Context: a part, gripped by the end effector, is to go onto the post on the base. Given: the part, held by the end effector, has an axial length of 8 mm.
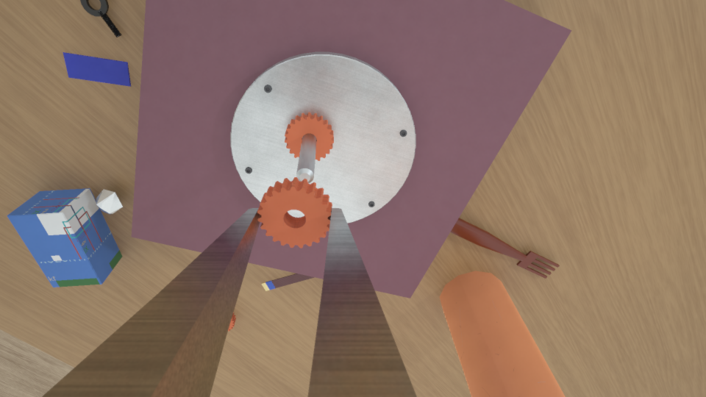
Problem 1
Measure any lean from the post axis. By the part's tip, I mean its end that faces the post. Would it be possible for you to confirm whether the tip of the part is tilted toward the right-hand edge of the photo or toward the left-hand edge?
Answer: It is tilted toward the right-hand edge.
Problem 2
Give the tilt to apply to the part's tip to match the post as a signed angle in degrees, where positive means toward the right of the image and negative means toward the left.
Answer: -3°
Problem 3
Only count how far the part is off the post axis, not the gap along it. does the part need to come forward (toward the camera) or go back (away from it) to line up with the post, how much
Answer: back, 1.5 mm
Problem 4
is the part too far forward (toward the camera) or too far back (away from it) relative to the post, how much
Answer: too far forward, 1.5 mm
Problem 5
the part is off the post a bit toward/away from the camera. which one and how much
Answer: toward, 1.5 mm
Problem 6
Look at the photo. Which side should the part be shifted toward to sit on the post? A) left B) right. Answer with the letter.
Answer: B
